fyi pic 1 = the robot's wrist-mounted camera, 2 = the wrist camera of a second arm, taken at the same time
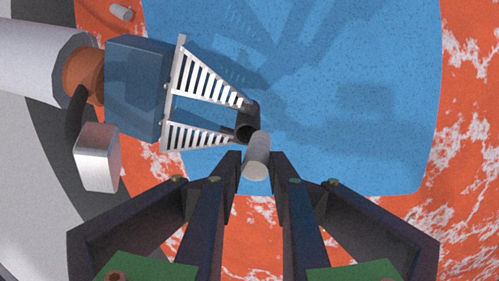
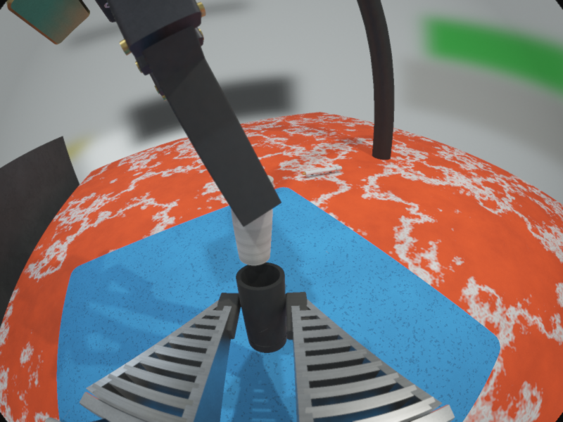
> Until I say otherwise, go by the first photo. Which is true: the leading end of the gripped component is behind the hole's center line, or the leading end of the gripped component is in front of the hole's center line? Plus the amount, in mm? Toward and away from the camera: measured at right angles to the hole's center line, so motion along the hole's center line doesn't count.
Behind, 0.4 mm
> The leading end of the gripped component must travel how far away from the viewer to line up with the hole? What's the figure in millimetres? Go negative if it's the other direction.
-0.4
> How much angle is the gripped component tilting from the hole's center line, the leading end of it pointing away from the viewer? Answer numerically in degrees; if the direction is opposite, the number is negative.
0
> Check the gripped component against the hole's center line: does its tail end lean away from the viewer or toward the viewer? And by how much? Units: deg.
0°
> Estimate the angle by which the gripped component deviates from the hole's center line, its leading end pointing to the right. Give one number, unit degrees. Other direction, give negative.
+7
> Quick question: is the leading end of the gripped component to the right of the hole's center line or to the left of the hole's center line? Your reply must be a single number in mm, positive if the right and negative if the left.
+10.9
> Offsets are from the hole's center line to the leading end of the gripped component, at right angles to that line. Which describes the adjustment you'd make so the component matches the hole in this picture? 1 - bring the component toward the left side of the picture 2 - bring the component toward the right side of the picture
1
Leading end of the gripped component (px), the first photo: (261, 138)
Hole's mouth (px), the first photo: (247, 134)
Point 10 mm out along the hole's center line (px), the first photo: (246, 142)
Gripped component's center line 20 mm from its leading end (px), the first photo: (257, 155)
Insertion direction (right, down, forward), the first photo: [0.04, -0.58, 0.81]
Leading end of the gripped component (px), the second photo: (254, 255)
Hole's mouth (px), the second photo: (260, 274)
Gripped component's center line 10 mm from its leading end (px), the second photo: (253, 237)
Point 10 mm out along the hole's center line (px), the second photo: (258, 254)
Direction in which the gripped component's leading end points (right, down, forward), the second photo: [-0.01, 0.91, 0.42]
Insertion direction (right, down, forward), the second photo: [0.04, 0.95, 0.31]
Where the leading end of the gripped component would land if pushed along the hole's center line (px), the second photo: (255, 262)
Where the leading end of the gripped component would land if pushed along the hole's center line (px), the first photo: (261, 135)
